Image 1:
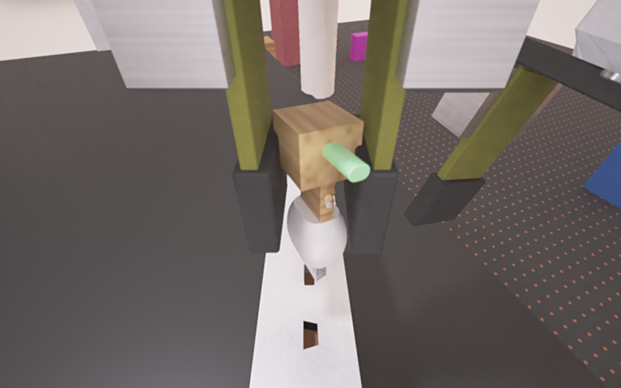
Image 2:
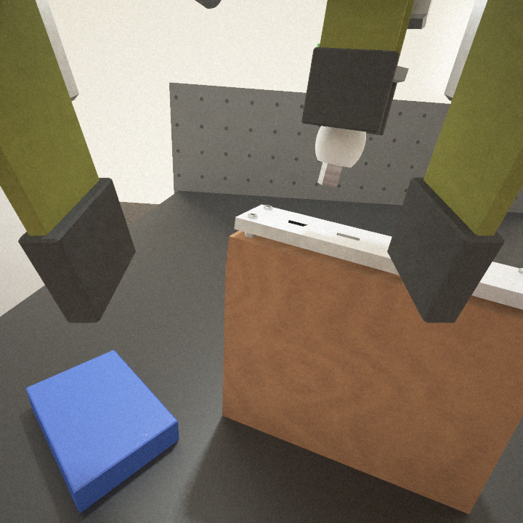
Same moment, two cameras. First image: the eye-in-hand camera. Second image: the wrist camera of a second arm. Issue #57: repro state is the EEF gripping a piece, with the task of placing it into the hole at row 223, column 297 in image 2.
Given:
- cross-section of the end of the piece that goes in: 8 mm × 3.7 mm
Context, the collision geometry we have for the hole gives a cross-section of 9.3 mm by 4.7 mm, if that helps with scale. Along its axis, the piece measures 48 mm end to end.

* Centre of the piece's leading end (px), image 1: (315, 270)
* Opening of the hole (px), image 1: (310, 334)
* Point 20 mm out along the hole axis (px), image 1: (309, 297)
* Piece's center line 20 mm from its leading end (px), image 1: (315, 219)
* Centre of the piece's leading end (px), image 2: (327, 185)
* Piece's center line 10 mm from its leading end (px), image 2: (335, 159)
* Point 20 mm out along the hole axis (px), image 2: (306, 177)
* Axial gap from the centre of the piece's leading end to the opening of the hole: 19 mm
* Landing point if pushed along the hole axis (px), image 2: (317, 230)
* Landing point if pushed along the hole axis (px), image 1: (315, 305)

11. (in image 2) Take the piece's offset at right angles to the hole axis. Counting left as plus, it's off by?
-9 mm

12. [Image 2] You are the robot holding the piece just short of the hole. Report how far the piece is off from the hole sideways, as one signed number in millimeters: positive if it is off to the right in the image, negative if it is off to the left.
+9 mm

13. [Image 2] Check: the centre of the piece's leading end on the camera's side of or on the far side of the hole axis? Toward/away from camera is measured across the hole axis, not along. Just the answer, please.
Camera's side

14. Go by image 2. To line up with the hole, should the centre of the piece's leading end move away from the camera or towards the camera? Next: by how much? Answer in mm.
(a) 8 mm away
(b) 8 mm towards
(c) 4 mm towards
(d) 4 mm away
d

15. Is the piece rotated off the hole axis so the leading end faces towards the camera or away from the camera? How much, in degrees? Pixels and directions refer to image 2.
0.5° away

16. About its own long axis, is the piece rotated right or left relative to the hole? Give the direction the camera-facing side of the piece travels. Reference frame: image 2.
Right

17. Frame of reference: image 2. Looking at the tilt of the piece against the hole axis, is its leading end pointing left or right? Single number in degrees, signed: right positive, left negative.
-2.3

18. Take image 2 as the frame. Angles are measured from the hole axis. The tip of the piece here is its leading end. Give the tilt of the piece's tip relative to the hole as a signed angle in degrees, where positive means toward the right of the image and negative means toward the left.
-2.3°
